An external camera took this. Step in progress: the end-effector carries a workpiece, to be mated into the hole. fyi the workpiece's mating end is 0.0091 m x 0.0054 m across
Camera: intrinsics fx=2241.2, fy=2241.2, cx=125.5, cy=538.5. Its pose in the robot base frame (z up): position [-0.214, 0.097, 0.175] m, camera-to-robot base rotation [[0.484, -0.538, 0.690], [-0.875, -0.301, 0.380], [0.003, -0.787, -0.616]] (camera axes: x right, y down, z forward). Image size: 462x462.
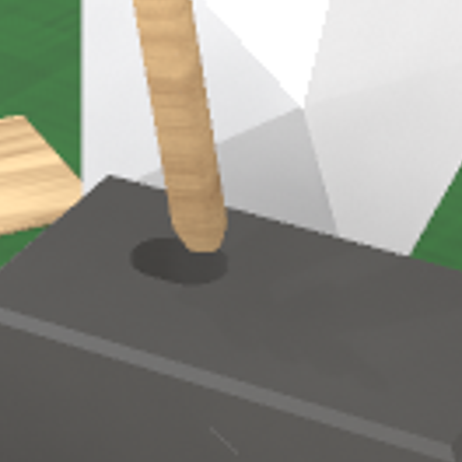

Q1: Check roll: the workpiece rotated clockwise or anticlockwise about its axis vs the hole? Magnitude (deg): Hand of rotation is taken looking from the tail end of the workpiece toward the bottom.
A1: Hard to tell from this view: probably between 8° clockwise and 19° anticlockwise. I'd look again from closer, or from another side.
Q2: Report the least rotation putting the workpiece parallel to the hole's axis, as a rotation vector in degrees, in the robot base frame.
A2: [10, 2, 0]
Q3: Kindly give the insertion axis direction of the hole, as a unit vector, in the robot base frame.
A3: [0.00, 0.00, -1.00]
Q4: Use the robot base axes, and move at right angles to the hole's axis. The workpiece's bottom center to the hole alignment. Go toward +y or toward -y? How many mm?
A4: 1.8 mm +y
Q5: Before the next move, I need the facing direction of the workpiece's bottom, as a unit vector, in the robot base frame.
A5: [0.03, -0.18, -0.98]
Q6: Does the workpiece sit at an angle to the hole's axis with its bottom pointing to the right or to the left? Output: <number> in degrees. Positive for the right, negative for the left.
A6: 10
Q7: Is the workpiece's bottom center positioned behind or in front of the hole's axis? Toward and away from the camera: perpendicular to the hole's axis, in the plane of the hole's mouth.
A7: Behind
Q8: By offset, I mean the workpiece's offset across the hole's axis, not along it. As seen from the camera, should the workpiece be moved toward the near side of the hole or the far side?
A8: near
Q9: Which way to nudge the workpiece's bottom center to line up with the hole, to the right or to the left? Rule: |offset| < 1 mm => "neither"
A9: Left
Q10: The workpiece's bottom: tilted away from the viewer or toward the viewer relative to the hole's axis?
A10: Toward
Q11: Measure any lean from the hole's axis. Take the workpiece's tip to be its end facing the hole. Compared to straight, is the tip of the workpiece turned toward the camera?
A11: Yes
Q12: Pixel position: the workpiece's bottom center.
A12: (203, 246)
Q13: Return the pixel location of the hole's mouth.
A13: (179, 260)
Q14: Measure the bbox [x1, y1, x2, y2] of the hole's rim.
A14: [129, 237, 230, 284]
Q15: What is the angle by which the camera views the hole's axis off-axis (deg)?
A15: 59
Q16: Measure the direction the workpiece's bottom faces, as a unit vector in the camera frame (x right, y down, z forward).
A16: [0.17, 0.81, 0.56]
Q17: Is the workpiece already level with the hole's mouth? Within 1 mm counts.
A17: Yes
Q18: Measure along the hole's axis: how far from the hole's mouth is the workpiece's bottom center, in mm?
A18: 0.6 mm
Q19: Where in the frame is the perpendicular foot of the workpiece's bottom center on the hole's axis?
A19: (179, 257)
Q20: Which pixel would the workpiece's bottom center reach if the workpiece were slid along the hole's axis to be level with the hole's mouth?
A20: (203, 249)
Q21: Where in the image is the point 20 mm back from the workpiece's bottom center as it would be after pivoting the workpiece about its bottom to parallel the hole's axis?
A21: (207, 132)
